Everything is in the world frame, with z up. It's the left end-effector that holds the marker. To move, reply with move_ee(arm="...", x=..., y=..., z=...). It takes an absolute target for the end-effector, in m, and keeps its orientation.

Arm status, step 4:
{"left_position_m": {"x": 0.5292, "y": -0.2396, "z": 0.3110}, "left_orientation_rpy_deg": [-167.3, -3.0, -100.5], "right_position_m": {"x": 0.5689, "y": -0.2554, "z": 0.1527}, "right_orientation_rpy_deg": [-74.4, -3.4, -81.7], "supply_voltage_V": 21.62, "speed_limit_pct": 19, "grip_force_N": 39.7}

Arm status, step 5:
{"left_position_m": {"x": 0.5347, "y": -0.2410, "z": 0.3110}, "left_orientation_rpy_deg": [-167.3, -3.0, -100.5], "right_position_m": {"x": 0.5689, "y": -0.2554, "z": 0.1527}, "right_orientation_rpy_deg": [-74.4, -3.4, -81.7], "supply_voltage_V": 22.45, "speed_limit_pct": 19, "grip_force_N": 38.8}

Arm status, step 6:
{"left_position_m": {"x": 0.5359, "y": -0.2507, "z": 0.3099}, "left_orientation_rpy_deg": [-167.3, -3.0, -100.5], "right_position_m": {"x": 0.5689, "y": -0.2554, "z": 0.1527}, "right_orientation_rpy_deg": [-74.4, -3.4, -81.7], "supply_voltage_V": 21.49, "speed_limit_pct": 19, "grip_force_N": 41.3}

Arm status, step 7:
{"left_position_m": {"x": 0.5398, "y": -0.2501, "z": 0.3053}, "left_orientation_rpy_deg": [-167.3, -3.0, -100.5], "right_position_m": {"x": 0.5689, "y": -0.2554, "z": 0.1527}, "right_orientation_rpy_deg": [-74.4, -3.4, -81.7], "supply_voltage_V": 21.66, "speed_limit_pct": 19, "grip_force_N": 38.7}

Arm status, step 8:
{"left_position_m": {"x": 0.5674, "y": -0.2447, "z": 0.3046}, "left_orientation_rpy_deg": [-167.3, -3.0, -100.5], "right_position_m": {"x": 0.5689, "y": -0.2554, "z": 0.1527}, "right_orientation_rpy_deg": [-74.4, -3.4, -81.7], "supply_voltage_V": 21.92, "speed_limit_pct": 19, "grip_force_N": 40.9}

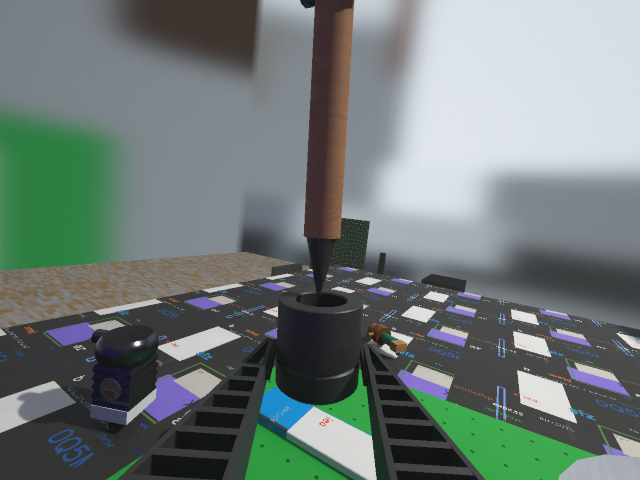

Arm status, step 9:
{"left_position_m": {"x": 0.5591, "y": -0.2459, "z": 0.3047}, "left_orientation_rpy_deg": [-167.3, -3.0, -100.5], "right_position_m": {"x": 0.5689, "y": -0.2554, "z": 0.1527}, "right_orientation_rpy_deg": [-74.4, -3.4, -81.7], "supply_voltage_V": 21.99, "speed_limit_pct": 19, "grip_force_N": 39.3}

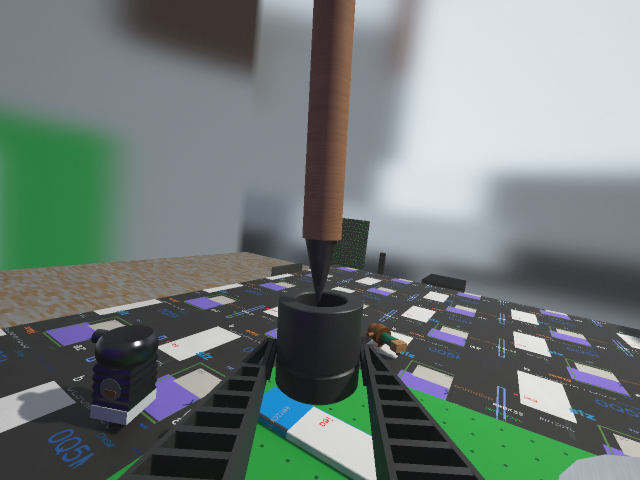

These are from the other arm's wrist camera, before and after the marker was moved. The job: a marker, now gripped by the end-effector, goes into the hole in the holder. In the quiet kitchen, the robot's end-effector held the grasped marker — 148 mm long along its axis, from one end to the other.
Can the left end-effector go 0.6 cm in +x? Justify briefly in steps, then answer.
Now at {"x": 0.5591, "y": -0.2459, "z": 0.3047}
Move by {"x": 0.0060, "y": 0.0000, "z": 0.0000}
x: 0.5591 + 0.0060 = 0.5651
y: -0.2459 + 0.0000 = -0.2459
z: 0.3047 + 0.0000 = 0.3047
=> move_ee(arm="left", x=0.5651, y=-0.2459, z=0.3047)

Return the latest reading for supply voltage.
21.99 V
